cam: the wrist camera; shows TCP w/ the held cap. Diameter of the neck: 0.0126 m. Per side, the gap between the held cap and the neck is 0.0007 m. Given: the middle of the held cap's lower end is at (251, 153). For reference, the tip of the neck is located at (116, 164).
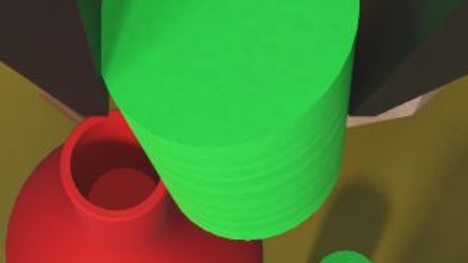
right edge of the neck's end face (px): (172, 169)

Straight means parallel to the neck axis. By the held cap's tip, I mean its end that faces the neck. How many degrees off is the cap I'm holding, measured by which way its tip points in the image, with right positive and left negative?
13°

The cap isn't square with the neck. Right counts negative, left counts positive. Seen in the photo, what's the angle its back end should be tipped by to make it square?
-13°

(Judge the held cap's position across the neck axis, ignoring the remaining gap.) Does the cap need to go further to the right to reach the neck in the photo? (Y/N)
N

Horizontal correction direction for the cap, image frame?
left
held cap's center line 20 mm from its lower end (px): (226, 39)
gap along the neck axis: 5 mm
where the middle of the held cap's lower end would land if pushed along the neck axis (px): (244, 171)

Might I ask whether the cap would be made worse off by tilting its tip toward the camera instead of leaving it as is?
Yes

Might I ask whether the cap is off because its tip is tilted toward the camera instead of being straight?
Yes
